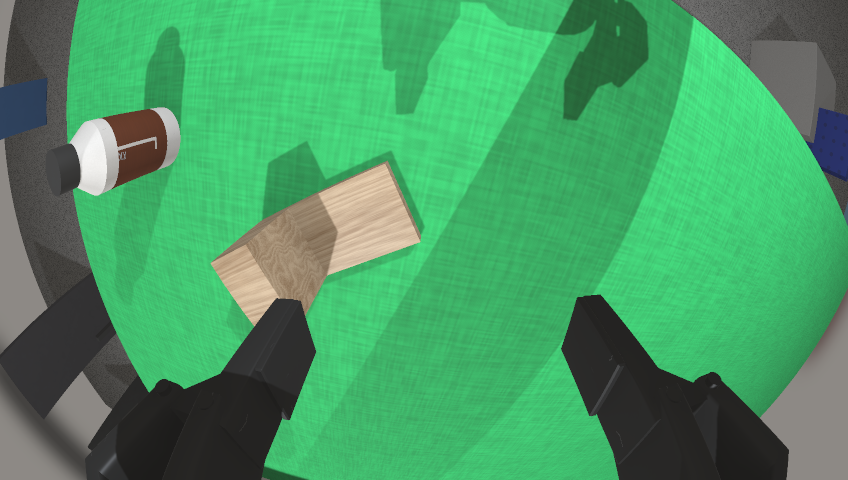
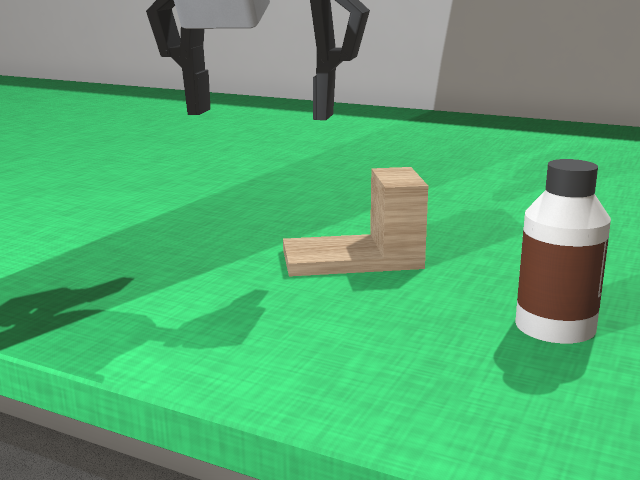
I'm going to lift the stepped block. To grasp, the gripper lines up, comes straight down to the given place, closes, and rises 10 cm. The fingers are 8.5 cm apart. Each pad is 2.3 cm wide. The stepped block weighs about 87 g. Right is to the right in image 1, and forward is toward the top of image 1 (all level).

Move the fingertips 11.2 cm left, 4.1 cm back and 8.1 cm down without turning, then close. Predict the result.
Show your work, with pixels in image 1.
Open fingertips: (219, 283) and (323, 288)
Their height above the table: 3.1 cm
Way in: clear.
The fingers overlap it by 3.4 cm from their tips.
Width at the pads: 3.3 cm
Once gripped, the pads press on it about 5° from head-on.
Weight: about 87 g
Center of mass: (296, 254), 2.3 cm horizontally from the middle of where it's gripped
The pads can hold that.
Answer: It's held firmly, and lifts cleanly.
